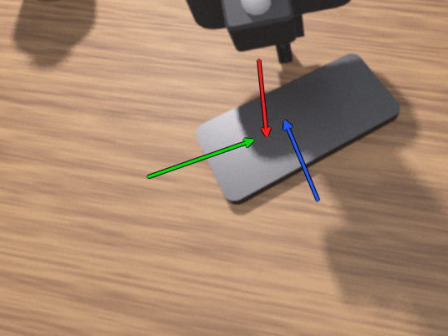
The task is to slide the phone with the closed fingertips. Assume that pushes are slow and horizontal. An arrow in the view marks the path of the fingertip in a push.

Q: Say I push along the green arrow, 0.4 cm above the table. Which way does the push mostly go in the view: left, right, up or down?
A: right

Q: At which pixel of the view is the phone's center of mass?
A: (299, 122)

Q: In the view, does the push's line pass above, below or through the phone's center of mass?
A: Through it

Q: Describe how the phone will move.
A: It slides along with almost no turn.
